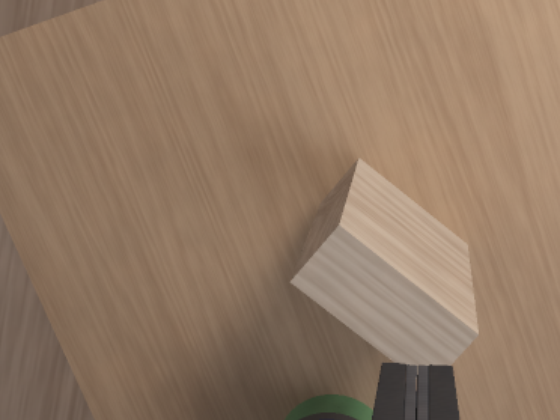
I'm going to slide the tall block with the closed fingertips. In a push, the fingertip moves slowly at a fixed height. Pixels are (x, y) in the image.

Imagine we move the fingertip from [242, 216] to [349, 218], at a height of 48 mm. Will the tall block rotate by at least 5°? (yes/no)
yes
